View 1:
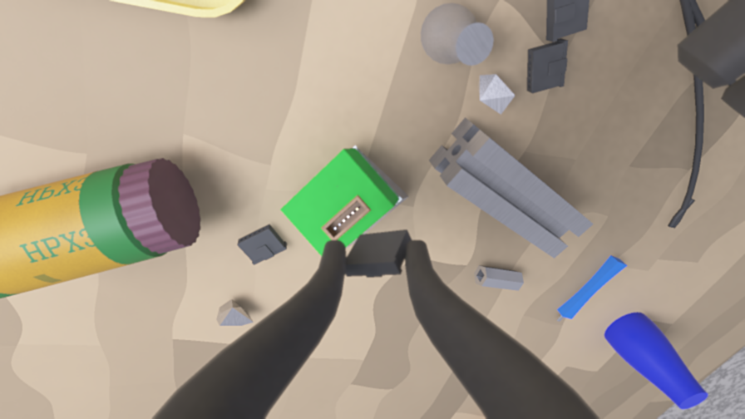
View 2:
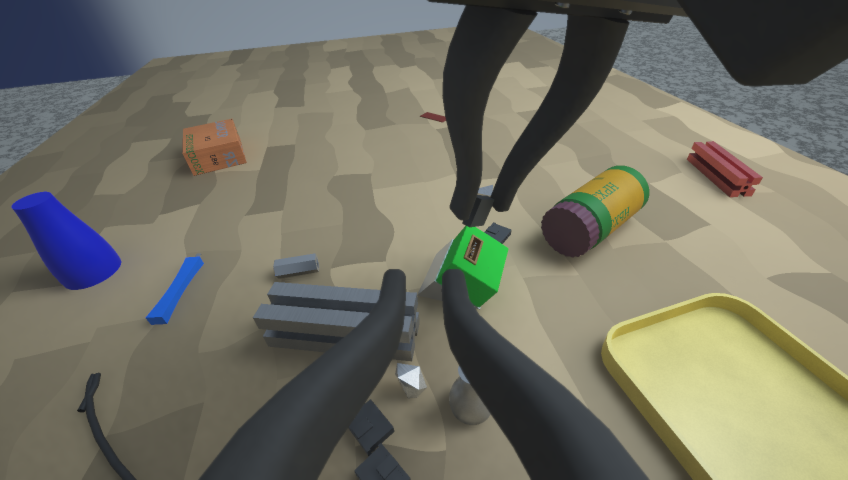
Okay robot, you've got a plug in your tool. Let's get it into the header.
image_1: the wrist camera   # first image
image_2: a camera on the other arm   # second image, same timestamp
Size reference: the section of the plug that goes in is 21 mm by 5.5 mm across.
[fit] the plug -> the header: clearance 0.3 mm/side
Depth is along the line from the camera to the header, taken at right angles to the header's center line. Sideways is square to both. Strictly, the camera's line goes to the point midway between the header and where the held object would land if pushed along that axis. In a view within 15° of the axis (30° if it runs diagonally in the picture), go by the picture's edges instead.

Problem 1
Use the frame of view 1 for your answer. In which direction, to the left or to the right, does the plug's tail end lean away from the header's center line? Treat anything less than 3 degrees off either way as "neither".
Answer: Left
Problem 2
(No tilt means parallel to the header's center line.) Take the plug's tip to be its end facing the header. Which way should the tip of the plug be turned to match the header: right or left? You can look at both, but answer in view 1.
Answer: Left
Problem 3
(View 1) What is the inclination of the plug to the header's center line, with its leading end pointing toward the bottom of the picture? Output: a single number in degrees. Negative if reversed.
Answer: -27
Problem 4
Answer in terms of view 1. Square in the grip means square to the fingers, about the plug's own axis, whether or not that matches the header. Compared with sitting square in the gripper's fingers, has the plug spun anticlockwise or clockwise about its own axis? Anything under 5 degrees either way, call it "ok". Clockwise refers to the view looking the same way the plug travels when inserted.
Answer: Anticlockwise
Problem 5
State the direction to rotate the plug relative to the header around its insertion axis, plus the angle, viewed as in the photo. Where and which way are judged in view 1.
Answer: counterclockwise, 25°
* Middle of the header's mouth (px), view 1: (345, 219)
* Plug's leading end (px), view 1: (385, 236)
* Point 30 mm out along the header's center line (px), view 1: (325, 234)
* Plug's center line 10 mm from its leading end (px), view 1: (376, 254)
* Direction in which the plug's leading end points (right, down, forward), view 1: [0.35, -0.61, 0.72]
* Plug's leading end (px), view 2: (473, 224)
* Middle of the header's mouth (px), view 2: (474, 248)
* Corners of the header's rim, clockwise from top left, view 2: (474, 236), (481, 241), (474, 261), (467, 256)
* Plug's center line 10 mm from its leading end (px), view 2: (479, 209)
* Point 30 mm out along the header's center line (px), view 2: (499, 222)
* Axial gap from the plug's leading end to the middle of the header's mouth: 32 mm
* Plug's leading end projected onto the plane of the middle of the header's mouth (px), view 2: (447, 254)
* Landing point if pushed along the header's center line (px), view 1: (395, 219)
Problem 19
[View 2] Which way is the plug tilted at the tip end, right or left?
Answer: Right
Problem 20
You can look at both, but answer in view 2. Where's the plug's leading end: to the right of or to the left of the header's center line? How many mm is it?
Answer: Left, 11 mm
